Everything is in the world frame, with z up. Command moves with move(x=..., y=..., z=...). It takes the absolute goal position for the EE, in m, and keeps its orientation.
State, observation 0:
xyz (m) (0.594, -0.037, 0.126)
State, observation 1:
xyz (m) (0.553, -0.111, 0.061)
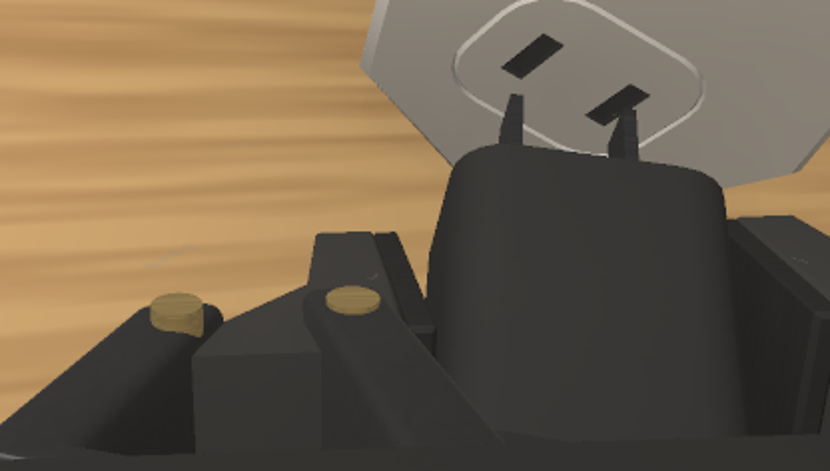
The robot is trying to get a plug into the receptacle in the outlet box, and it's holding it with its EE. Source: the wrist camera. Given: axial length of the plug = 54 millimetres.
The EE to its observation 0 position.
move(x=0.594, y=-0.037, z=0.126)
